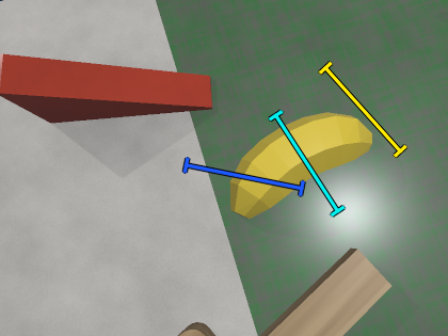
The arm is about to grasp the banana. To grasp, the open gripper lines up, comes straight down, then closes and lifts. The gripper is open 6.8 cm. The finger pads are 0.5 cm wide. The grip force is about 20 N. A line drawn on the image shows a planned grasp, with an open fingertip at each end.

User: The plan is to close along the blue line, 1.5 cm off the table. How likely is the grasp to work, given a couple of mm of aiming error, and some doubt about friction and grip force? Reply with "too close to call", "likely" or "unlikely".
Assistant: unlikely
